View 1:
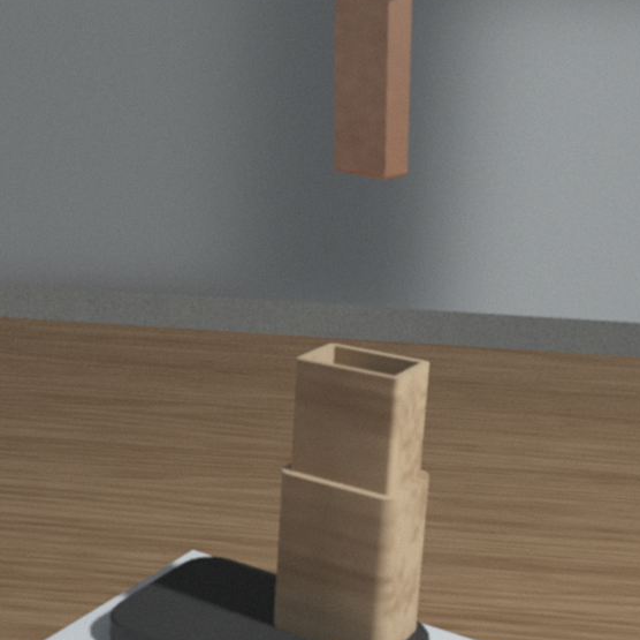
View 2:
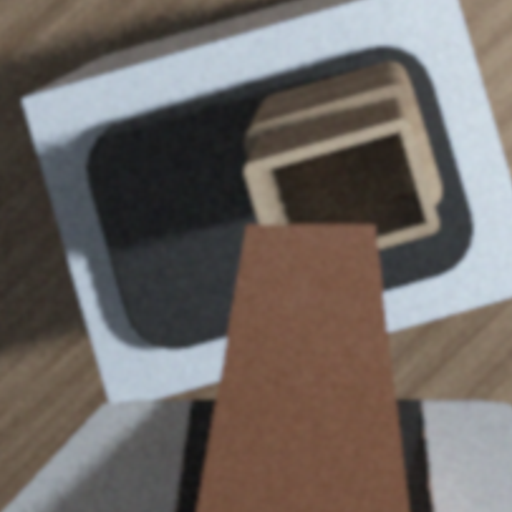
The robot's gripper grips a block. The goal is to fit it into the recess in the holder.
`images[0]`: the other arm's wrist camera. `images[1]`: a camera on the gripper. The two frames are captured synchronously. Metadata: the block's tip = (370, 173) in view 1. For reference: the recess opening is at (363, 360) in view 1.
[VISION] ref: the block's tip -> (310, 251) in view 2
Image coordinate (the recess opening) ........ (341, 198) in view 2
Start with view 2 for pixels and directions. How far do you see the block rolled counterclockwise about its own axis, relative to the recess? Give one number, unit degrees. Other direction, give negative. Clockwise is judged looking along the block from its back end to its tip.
-16.4

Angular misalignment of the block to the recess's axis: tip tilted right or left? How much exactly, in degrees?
Left, 1.2°

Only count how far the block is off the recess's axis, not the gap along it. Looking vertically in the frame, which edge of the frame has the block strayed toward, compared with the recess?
The top edge

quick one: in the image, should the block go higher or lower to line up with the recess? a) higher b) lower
b

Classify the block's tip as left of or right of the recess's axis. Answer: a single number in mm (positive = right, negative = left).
-3.2

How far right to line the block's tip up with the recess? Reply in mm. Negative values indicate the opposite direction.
3.2

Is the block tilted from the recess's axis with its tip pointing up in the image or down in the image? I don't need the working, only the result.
Up

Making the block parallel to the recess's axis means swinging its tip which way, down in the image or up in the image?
Down
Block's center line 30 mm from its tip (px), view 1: (372, 25)
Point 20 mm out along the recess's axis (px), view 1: (369, 269)
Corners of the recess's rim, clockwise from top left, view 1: (304, 357), (334, 345), (421, 362), (394, 376)
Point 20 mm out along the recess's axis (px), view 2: (340, 228)
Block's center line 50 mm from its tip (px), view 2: (305, 463)
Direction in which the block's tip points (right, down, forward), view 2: [0.00, -0.08, 1.00]
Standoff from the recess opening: 39.7 mm
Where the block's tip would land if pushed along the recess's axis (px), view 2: (319, 185)
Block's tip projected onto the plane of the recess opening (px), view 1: (357, 355)

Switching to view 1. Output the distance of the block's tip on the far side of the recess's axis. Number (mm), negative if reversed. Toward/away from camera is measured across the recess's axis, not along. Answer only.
3.4
